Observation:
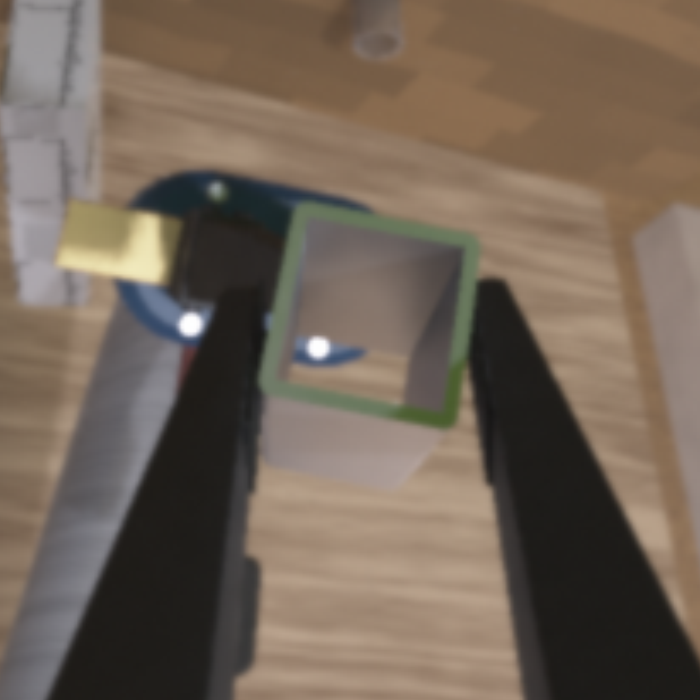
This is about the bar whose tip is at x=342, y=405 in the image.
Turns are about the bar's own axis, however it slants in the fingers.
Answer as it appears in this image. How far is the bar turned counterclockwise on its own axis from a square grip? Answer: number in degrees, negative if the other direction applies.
-12.0
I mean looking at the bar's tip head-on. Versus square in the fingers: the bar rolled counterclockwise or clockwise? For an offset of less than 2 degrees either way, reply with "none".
Counterclockwise
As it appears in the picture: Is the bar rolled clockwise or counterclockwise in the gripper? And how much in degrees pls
12.0 degrees clockwise
